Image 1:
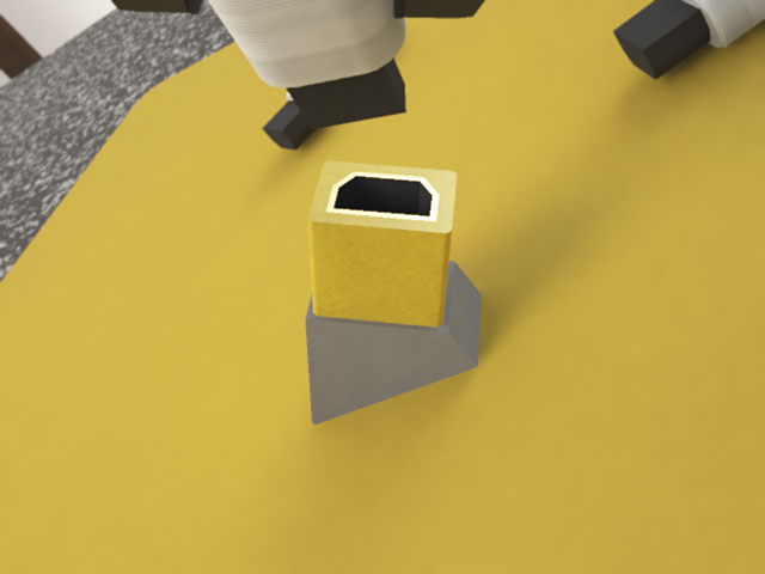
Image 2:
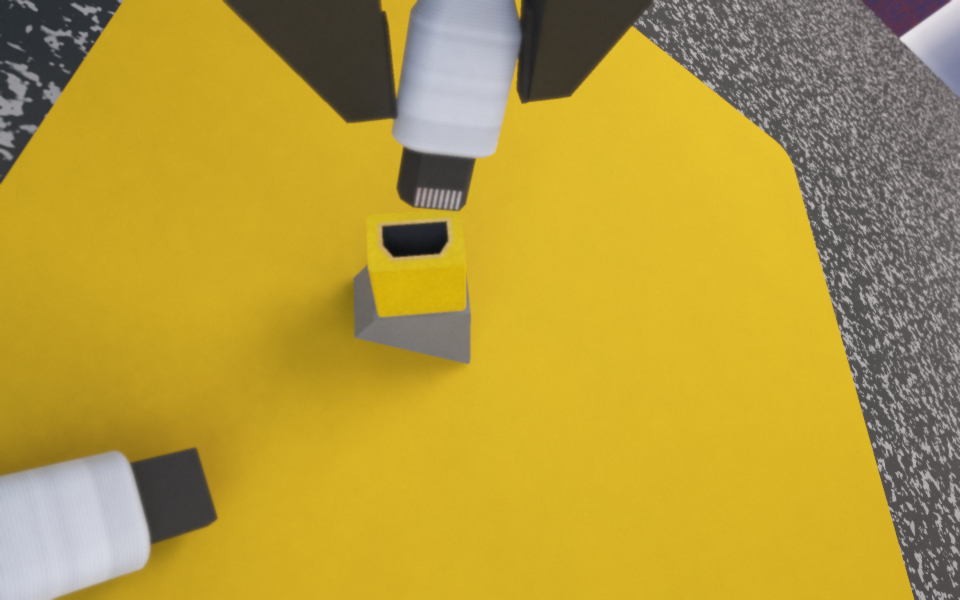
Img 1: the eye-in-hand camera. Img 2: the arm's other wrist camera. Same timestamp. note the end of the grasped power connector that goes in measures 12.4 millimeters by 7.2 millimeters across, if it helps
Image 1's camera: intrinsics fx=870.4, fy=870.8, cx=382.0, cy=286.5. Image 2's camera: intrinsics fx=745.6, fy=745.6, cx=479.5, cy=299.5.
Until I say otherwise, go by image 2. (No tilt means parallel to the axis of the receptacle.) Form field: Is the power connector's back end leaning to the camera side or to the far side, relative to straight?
The back end leans 26° to the far side.

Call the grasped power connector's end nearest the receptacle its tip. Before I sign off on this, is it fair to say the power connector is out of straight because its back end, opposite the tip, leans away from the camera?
Yes

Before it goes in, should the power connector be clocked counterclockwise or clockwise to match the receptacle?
clockwise

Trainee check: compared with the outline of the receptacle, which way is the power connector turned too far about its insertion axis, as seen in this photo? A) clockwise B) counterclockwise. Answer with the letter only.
B

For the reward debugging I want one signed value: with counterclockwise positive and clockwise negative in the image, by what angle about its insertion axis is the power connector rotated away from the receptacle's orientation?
5°

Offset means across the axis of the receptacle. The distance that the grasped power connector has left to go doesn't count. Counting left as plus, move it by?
3.8 mm

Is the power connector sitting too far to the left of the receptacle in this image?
No

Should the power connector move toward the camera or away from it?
away

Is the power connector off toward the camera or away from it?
toward

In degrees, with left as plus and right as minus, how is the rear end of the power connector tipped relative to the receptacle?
-14°

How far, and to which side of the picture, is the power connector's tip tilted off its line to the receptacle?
14° to the left
